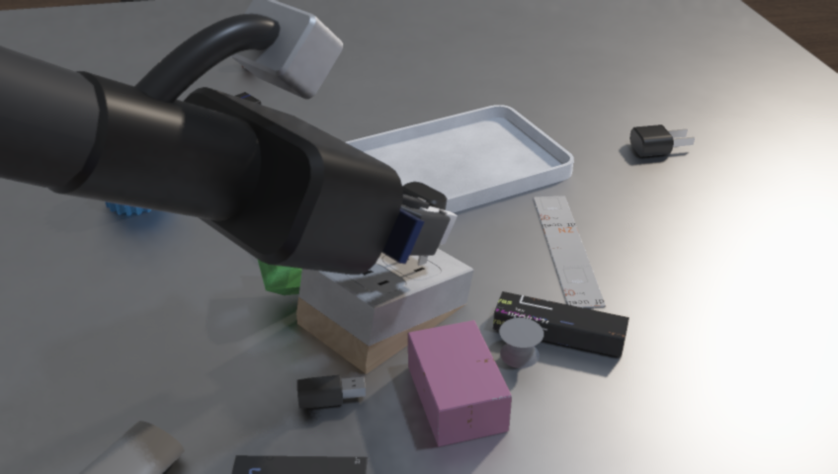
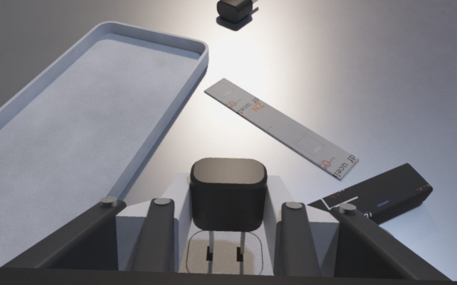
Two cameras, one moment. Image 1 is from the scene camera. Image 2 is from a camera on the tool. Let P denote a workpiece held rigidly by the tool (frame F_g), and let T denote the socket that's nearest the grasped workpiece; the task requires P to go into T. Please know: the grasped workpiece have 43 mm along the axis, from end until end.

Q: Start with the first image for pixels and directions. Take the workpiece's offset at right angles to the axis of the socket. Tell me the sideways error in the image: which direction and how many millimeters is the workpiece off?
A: Right, 1 mm
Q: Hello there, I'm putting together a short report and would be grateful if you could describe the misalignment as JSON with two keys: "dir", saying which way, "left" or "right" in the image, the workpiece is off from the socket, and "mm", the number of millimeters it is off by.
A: {"dir": "right", "mm": 1}
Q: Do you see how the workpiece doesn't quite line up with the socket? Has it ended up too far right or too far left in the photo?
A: It's ended up too far right.
